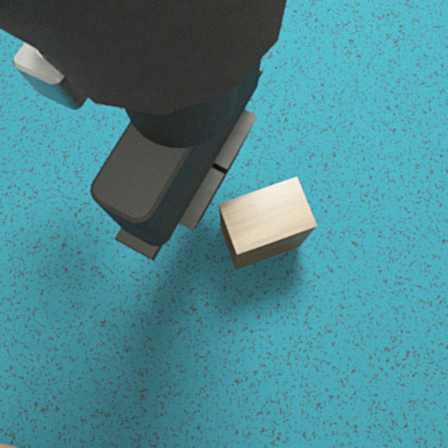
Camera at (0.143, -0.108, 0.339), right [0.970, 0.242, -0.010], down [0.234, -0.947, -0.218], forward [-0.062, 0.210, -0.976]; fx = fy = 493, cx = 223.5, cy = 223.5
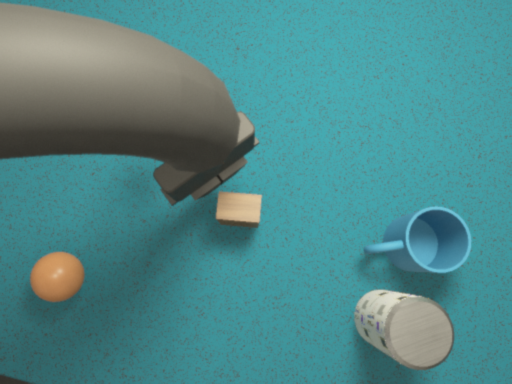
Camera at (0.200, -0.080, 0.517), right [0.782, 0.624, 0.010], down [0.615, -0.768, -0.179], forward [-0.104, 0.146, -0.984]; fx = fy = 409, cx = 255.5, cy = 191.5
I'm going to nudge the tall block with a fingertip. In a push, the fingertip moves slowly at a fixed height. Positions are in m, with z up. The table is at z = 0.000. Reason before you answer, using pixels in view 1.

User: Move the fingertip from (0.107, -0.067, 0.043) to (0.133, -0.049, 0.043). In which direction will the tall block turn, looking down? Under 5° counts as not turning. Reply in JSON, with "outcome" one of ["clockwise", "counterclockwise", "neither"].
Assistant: Center of mass: (263, 227)
Path: (188, 253) to (236, 235)
The line of the push goes through the center of mass.
That leaves almost no lever to turn it.
Answer: {"outcome": "neither"}
